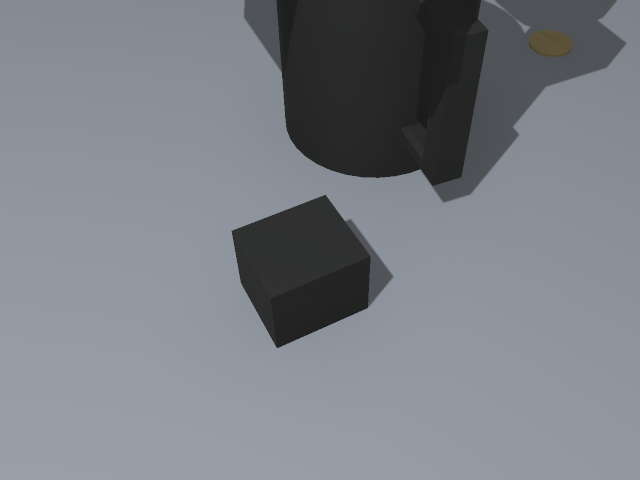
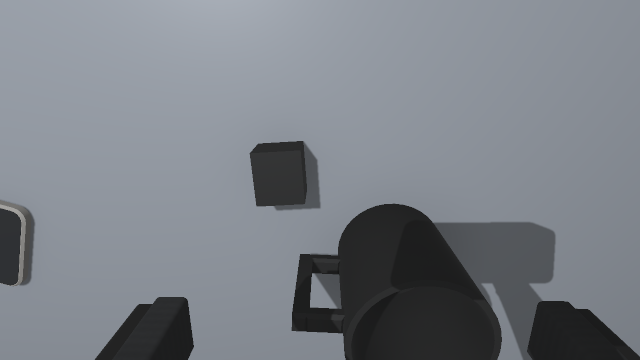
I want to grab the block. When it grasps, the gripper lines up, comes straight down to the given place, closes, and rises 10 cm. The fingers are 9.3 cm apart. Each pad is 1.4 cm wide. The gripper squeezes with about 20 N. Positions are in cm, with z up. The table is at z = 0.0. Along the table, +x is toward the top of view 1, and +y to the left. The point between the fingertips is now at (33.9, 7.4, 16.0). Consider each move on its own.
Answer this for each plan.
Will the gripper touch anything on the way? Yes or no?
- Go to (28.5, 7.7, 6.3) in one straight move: No
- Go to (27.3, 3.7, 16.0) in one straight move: No
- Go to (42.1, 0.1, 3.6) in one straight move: Yes
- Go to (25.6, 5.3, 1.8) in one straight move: Yes
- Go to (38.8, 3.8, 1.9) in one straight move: Yes
